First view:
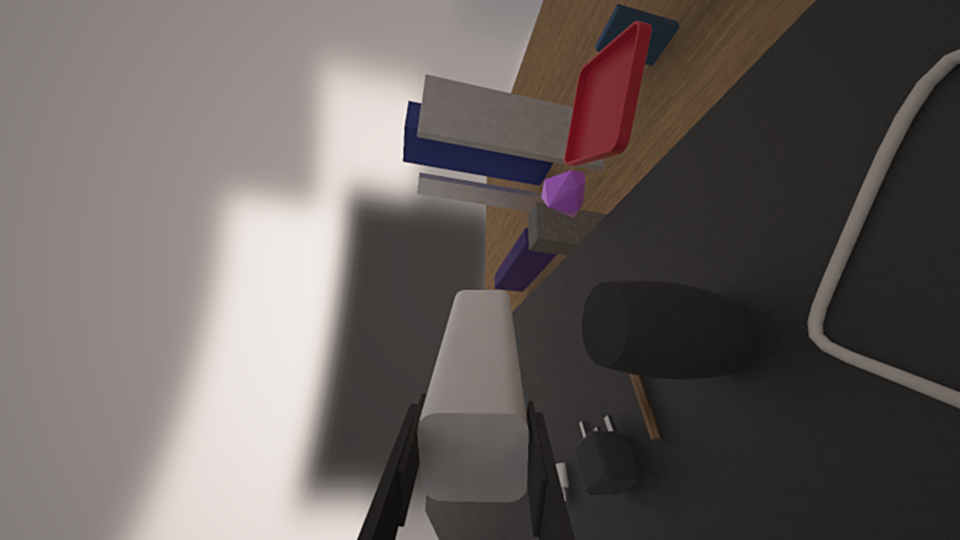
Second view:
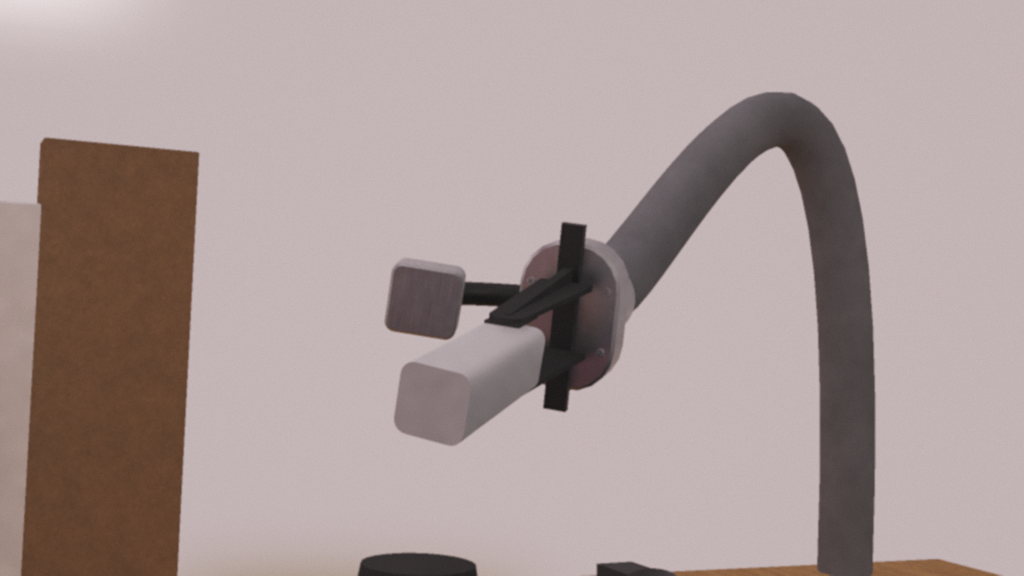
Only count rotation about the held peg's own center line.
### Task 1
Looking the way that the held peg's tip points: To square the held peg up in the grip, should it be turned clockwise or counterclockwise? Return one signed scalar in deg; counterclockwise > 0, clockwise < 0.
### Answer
-4

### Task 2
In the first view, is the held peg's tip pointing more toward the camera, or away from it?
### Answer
Away

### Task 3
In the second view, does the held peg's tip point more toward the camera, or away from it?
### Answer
Toward

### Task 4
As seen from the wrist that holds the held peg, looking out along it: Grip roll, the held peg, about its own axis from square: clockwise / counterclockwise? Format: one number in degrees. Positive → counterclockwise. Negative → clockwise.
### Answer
+4
